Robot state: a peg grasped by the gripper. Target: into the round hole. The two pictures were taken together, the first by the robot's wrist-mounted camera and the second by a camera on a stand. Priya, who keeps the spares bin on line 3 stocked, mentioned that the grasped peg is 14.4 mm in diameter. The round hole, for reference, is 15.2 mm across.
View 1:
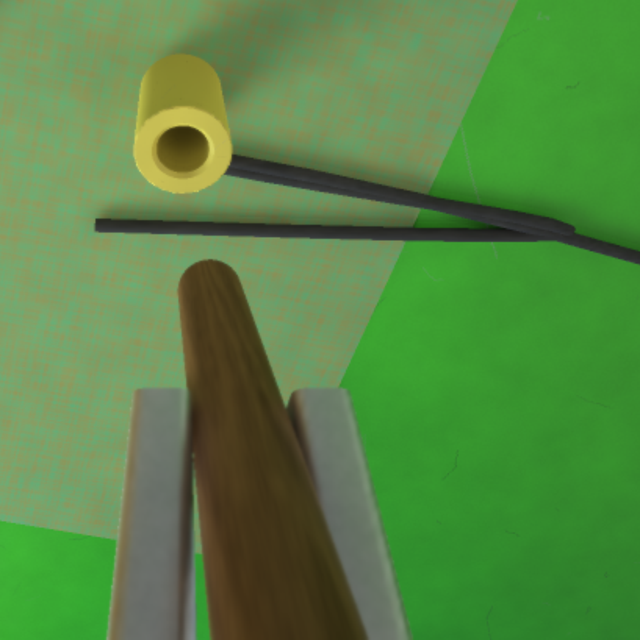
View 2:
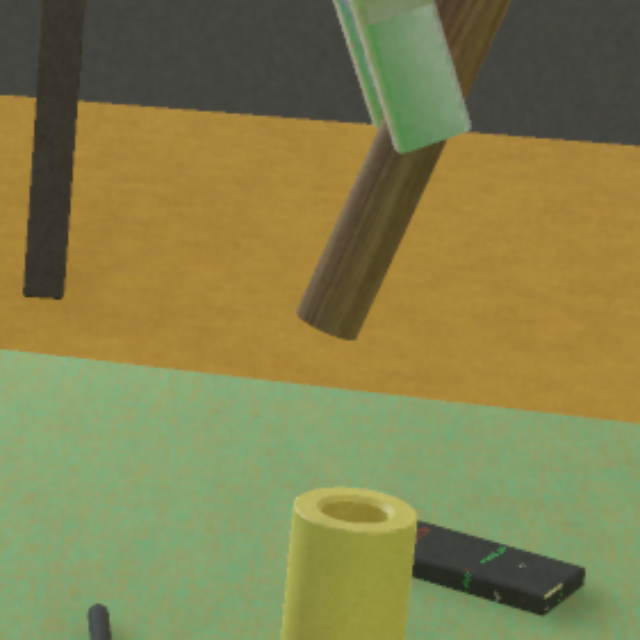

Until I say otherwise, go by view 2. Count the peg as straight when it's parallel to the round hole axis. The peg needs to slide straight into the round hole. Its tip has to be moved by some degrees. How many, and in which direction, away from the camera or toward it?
2.5 degrees, away from the camera.
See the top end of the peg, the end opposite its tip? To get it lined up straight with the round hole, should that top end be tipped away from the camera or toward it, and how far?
Toward the camera, 2.5 degrees.
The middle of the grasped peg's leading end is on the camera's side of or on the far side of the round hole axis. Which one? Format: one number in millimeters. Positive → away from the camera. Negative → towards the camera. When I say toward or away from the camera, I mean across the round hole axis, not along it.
-7.7
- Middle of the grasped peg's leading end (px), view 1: (209, 290)
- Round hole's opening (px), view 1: (182, 151)
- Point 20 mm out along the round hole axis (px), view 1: (184, 189)
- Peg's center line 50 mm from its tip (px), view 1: (238, 419)
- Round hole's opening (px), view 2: (355, 508)
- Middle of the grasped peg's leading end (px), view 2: (326, 325)
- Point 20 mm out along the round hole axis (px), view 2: (364, 424)
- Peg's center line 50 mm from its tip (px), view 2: (420, 118)
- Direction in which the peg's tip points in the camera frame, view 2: [-0.39, 0.90, 0.18]
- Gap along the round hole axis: 44.1 mm
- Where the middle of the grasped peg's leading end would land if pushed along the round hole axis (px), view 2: (307, 515)
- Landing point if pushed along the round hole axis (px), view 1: (201, 187)
